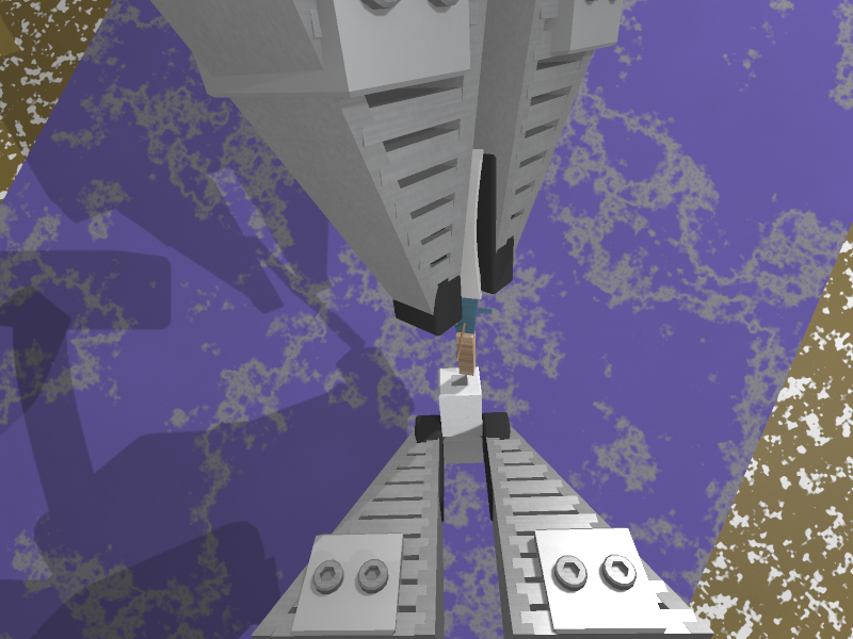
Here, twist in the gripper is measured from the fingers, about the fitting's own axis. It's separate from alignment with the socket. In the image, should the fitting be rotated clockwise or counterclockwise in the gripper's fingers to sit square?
clockwise
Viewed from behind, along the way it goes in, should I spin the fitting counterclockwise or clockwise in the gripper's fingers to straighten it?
clockwise
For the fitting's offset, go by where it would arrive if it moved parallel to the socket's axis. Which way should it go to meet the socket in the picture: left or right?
Left
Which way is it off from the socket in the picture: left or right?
Right
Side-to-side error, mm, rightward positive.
2.3 mm
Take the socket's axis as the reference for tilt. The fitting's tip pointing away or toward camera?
away
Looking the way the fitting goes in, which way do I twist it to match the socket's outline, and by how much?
Counterclockwise, 12.5°
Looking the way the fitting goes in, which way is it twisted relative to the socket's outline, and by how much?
Clockwise, 12.5°
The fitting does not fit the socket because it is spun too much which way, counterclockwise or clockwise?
clockwise
